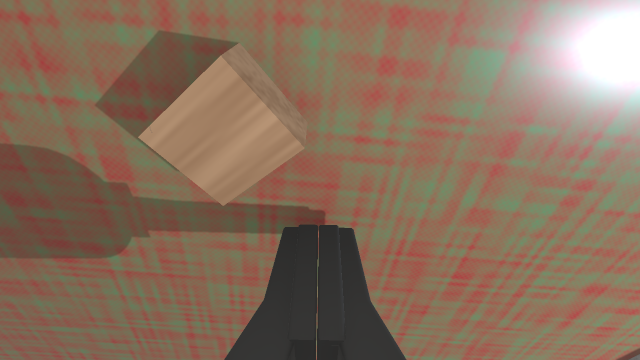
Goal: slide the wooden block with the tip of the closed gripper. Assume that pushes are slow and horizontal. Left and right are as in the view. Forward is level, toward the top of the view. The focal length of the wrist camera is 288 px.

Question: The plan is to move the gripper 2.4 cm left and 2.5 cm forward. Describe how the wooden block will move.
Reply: It slides, and turns clockwise by about 35° (seen from above).

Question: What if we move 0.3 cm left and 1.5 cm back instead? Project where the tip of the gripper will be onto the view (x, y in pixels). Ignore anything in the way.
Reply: (309, 267)
